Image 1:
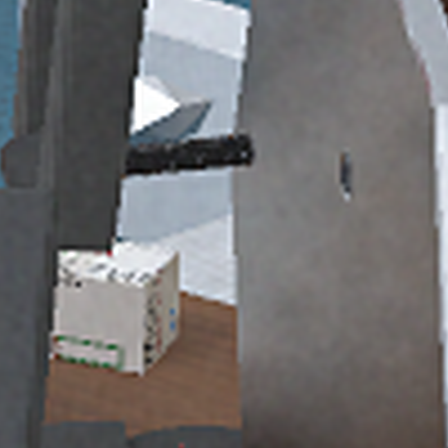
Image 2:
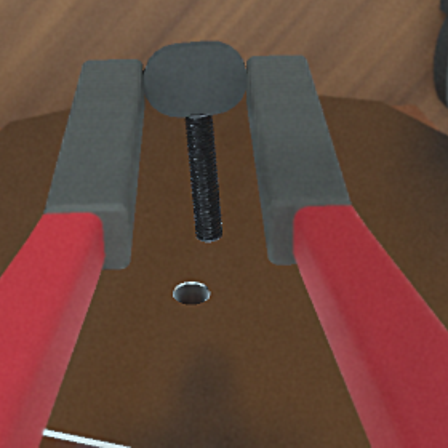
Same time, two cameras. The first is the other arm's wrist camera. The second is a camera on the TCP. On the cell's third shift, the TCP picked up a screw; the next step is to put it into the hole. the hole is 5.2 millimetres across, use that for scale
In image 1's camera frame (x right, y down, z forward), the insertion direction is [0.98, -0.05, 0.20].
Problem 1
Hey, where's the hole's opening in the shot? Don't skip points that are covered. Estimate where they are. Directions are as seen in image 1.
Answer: [346, 174]

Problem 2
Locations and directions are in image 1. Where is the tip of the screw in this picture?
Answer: [250, 149]

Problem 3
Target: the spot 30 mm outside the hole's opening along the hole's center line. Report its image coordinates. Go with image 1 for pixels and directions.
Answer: [91, 183]

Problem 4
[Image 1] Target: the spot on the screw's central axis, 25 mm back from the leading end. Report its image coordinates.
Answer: [37, 170]

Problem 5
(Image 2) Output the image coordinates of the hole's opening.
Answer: [191, 293]

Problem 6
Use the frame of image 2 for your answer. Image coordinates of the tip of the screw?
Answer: [209, 235]

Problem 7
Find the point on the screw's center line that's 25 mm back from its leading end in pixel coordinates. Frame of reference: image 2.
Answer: [194, 70]

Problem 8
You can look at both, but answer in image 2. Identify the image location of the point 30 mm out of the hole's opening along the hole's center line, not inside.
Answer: [191, 106]

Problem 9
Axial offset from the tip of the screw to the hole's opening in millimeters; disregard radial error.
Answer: 11 mm

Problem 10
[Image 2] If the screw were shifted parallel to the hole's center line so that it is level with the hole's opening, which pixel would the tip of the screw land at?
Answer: [209, 303]

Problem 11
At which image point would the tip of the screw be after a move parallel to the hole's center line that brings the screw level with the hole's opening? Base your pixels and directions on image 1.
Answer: [343, 146]

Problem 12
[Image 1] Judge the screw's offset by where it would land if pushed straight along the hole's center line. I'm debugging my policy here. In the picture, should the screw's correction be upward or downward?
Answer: Downward

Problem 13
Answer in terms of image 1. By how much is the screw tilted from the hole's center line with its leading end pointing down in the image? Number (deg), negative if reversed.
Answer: -4

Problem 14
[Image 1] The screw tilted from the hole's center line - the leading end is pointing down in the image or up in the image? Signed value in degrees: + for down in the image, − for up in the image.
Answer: -4

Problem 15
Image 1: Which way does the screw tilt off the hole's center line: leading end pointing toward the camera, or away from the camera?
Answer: away

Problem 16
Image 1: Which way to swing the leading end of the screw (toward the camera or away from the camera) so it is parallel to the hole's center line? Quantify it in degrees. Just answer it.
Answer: toward, 4°

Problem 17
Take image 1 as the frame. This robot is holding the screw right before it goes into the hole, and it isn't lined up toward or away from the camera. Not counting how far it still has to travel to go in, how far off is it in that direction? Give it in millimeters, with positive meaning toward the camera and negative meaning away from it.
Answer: -1 mm
